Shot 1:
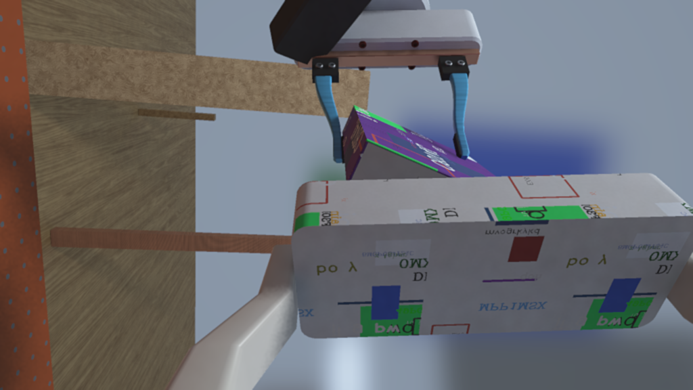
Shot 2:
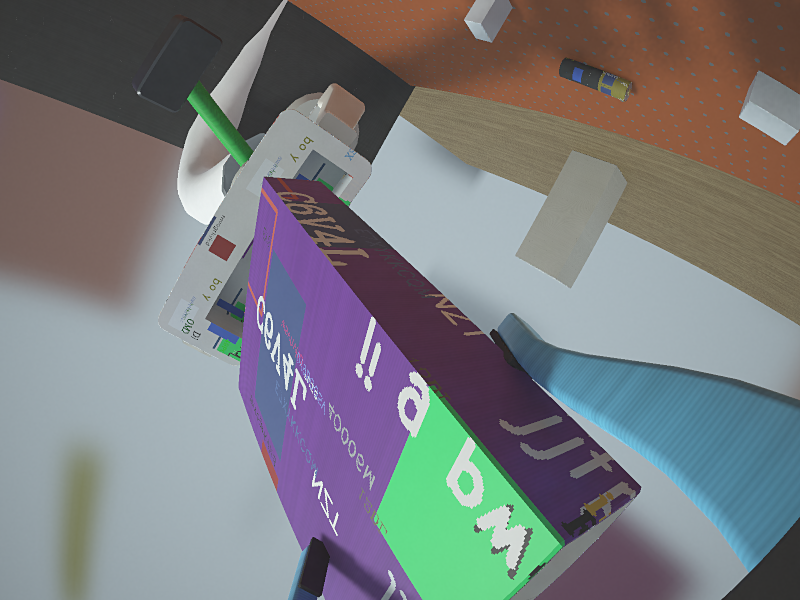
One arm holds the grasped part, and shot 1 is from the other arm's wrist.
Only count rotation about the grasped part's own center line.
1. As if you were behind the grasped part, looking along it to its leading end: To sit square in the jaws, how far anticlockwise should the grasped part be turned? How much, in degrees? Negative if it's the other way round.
-24.8
